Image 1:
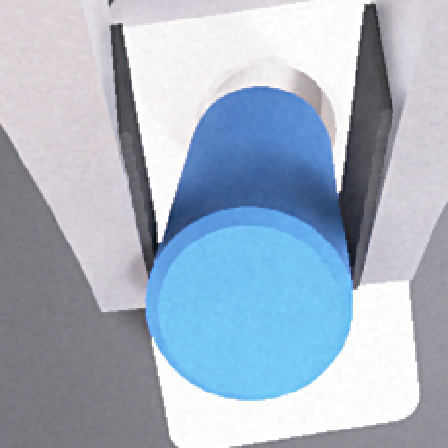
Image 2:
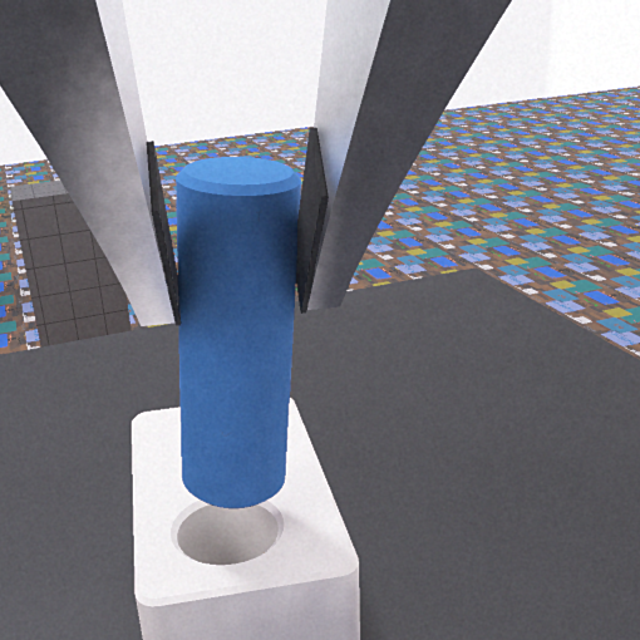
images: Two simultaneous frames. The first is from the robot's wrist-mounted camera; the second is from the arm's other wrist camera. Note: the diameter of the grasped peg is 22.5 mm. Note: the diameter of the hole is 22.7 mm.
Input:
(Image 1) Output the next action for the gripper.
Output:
Swing the grasped peg's rear end 4.7 degrees right and 3.2 degrees to the far side, pivoting on its tip. Move the grasped peg 2.4 mm right. Then push it straight in.
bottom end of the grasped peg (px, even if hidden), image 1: x=261, y=155
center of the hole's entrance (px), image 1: x=269, y=133
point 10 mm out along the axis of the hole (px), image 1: x=275, y=149
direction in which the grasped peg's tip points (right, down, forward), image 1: [0.00, -0.38, 0.93]
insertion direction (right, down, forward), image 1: [-0.10, -0.41, 0.91]
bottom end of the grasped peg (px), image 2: x=233, y=480
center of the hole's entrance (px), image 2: x=227, y=526
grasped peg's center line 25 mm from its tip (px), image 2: x=235, y=379
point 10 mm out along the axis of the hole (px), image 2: x=223, y=489
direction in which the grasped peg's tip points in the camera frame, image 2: [-0.03, 0.90, 0.44]
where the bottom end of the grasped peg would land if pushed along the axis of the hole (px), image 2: x=237, y=525
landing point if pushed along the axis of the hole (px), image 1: x=255, y=135
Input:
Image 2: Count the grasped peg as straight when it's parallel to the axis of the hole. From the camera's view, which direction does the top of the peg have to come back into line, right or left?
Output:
Left
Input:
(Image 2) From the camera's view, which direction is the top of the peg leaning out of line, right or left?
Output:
Right
